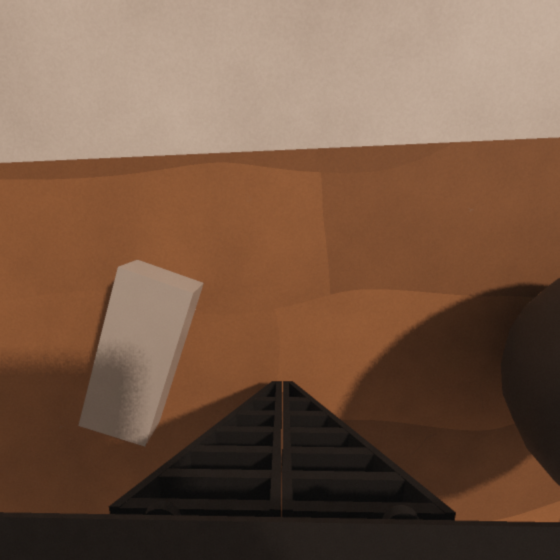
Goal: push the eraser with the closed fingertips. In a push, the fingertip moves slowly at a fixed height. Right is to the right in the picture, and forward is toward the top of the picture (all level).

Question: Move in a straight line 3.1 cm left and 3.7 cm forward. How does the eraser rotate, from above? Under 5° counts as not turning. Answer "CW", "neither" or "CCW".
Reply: CCW

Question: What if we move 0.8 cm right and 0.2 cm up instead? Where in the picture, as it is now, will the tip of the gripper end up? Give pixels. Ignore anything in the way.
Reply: [309, 403]

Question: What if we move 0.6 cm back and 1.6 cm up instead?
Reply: [281, 457]
